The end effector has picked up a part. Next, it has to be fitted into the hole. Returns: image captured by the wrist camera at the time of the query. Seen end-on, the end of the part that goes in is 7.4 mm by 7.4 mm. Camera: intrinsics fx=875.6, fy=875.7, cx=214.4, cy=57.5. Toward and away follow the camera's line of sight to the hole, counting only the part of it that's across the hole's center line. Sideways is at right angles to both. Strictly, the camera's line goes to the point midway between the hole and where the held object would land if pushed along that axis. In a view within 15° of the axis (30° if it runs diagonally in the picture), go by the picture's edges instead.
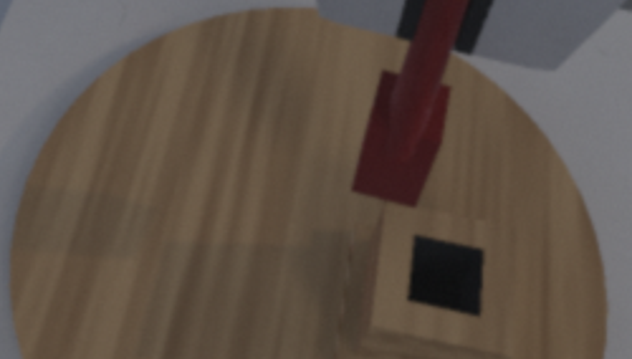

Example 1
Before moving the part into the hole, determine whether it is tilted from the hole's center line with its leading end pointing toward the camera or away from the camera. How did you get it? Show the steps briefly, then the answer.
Leading end at (387, 174)
20 mm back along its center line: (423, 69)
If it were straight, that would be at (425, 79)
The difference has a component of 8.7 px away from the camera
At about 8.42 px/mm, that's 8.7 / 8.42 = 1.0 mm
Its back end leans asin(1.0 / 20) = 3° that way, so its leading end points toward the camera
Final answer: toward

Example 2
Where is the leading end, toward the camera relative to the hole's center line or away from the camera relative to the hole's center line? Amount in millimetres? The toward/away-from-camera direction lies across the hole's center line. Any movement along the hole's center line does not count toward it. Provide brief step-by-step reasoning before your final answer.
Leading end at (387, 174), hole at (446, 274)
Gap along the axis ≈ 3.0 mm
Pushed straight in, it lands at (383, 185)
Its miss has a component of 48.1 px away from the camera
Scale that way ≈ 7.8 px/mm
Offset = 48.1 / 7.8 = 6.2 mm
Final answer: away, 6.2 mm

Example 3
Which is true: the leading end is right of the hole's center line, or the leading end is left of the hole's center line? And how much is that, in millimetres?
left, 10.7 mm

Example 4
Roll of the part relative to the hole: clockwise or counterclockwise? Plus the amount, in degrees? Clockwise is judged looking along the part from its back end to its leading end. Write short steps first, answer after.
Across its leading end, its midline runs from (356, 165) to (419, 182)
Matched to the hole, that would run from (356, 167) to (419, 180)
So it's rolled about 4° clockwise
Final answer: clockwise, 4°

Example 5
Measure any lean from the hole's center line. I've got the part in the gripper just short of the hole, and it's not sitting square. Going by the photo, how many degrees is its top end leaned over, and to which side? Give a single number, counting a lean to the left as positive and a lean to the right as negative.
2°

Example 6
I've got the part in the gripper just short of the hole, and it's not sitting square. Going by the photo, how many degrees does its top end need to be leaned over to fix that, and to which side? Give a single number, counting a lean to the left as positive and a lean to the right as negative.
-2°
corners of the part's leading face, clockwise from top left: (362, 140), (424, 156), (414, 209), (350, 192)
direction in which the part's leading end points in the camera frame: [-0.02, 0.62, 0.79]
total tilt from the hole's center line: 4°
